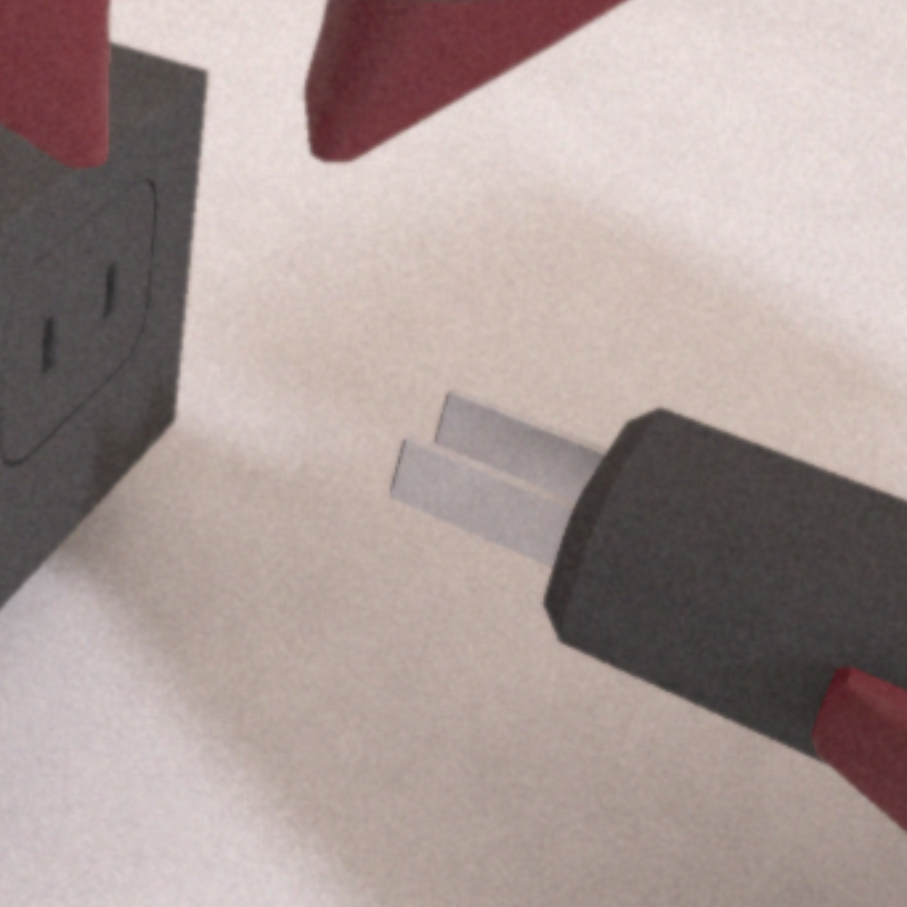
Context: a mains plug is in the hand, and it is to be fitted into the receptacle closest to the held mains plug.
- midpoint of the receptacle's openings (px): (81, 318)
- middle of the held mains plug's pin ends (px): (420, 439)
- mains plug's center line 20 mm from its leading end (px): (624, 524)
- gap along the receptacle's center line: 38 mm
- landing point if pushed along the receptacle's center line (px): (90, 311)
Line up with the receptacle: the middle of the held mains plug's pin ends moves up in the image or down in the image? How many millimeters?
1 mm down
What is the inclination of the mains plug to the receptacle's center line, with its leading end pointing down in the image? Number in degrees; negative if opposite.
-1
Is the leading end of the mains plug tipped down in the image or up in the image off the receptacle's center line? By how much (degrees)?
1 degree up
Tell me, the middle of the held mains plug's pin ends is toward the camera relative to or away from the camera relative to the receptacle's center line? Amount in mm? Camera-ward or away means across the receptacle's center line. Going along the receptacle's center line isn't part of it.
1 mm away
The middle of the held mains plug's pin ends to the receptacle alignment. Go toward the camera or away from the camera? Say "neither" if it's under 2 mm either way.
neither
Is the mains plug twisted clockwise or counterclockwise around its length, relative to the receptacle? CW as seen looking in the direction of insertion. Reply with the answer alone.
clockwise
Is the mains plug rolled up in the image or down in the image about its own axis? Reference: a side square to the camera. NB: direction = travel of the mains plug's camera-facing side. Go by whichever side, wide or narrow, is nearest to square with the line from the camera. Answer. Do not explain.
down
